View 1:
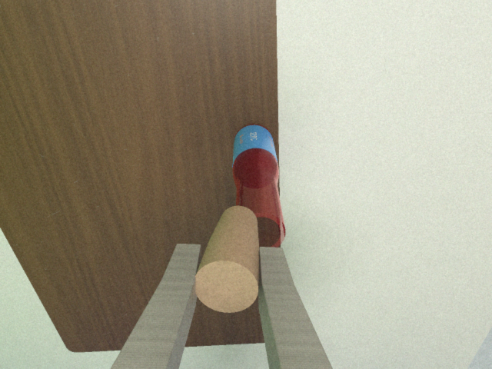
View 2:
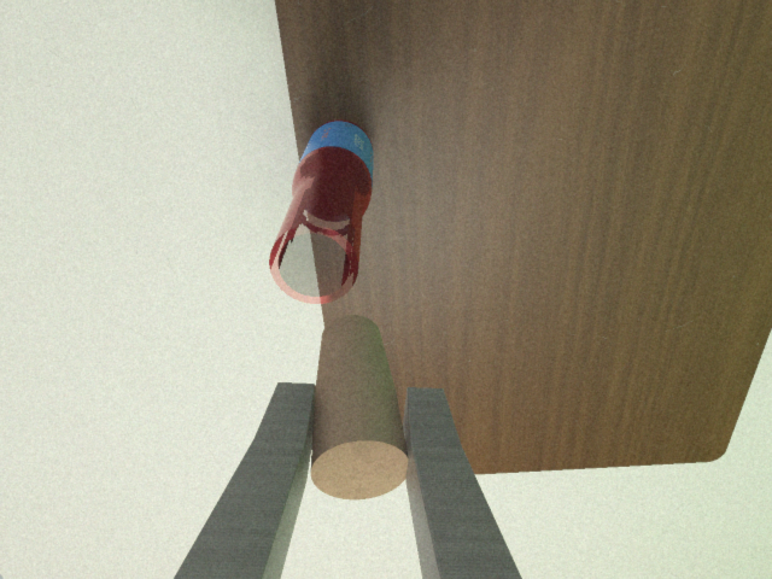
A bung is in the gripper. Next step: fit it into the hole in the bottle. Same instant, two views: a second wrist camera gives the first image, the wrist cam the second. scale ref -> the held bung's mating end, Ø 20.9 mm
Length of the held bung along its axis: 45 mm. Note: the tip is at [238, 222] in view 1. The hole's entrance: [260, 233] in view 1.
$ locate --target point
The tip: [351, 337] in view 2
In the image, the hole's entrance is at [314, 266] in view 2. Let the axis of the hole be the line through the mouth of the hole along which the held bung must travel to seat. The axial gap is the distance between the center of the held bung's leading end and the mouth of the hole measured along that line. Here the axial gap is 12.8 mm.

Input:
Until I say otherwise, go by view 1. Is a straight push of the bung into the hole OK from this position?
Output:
Not yet. Tilt the bung's back end 5° right and 7° away from the camera, pivoting on its tip. Shift the bung 10 mm right and 17 mm away from the camera. Then slide it straight in.
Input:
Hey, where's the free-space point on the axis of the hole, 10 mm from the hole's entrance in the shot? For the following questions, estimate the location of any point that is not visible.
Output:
[261, 246]
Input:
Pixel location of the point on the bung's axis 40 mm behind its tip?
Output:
[227, 278]
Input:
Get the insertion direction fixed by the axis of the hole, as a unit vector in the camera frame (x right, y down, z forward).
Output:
[-0.01, -0.50, 0.87]
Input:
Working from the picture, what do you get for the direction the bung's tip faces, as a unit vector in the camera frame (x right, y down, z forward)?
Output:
[0.08, -0.39, 0.92]
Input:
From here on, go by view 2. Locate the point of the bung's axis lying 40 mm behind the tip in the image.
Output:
[359, 454]
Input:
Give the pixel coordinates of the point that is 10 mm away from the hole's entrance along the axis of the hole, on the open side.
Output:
[310, 282]
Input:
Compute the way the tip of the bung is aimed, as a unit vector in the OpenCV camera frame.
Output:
[-0.10, -0.60, 0.80]
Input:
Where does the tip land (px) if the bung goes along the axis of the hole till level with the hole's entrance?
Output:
[353, 313]
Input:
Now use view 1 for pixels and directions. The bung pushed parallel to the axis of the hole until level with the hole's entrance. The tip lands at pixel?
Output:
[239, 206]
